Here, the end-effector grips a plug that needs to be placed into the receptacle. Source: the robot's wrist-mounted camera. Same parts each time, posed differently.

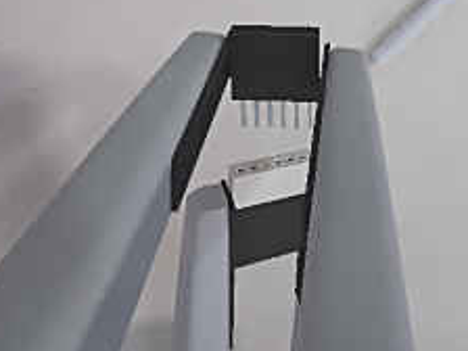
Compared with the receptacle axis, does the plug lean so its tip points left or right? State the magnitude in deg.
4° right
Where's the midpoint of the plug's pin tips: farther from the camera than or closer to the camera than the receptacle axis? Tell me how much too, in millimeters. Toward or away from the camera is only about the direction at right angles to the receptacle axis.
2.3 mm closer
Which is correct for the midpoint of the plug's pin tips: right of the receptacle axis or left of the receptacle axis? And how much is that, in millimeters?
0.7 mm right
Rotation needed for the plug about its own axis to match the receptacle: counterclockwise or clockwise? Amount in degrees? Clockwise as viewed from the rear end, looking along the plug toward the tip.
26° counterclockwise

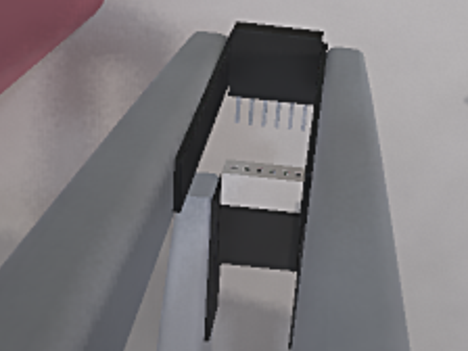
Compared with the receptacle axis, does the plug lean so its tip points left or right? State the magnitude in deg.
0°
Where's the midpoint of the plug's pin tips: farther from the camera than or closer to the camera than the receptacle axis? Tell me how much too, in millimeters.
0.0 mm
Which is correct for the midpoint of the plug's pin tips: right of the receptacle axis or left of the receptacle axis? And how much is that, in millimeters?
0.0 mm
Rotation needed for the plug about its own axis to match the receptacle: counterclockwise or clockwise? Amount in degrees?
0°

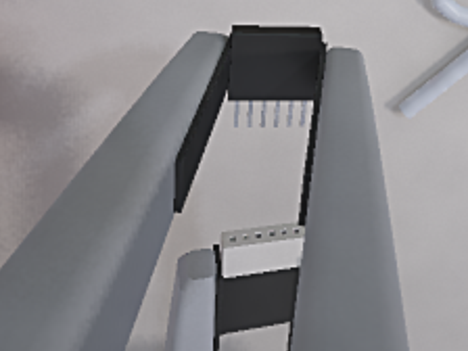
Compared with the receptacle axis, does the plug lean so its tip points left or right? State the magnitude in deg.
0°
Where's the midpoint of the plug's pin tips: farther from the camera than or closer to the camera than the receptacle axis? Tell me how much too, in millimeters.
4.7 mm farther
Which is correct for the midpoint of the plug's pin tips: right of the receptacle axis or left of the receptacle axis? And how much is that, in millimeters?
1.1 mm left
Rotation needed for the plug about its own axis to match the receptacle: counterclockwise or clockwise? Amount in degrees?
6° counterclockwise

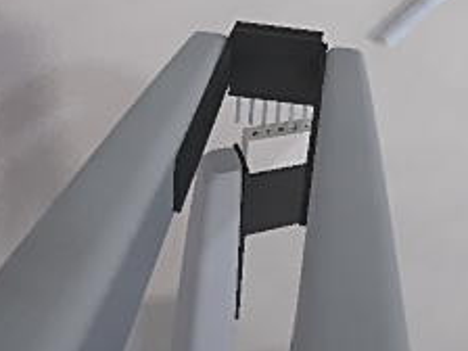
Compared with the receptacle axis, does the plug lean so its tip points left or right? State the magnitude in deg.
0°
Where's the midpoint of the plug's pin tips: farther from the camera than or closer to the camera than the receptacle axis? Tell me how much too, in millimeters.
1.2 mm closer
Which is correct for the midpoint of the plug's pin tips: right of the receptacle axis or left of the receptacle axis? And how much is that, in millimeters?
3.2 mm left
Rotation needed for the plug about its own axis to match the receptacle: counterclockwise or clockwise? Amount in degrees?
26° counterclockwise

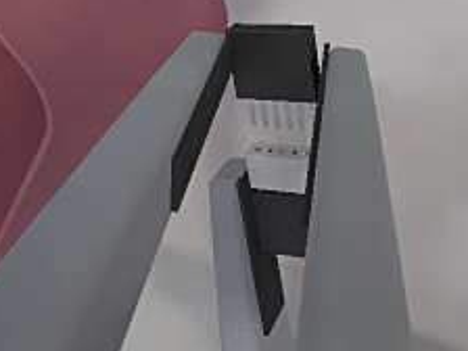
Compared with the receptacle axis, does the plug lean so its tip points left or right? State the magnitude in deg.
0°
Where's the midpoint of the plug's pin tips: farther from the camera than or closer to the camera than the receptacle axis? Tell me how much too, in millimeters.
0.0 mm
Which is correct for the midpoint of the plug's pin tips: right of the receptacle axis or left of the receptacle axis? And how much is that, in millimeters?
0.0 mm
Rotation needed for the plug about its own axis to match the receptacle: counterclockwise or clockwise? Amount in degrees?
0°

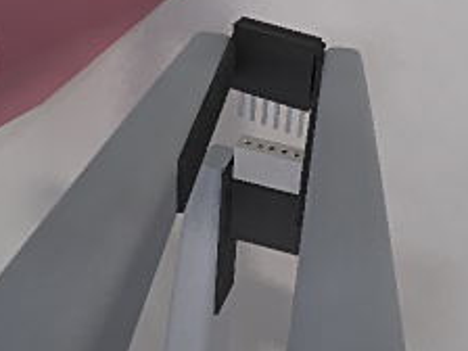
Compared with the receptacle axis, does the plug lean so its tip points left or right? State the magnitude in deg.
0°
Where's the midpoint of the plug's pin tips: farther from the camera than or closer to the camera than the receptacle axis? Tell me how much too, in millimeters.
0.8 mm closer
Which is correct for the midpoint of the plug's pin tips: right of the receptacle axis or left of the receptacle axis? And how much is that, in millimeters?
2.1 mm left
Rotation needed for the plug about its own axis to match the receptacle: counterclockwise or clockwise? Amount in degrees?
7° counterclockwise

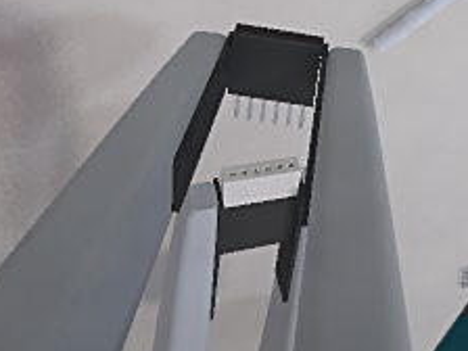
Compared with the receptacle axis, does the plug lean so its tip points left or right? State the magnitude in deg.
1° right
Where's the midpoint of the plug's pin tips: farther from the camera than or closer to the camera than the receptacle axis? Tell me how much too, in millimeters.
5.1 mm closer
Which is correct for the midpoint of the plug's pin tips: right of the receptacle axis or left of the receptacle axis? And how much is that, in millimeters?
0.0 mm
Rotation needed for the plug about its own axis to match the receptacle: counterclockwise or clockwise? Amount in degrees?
23° counterclockwise
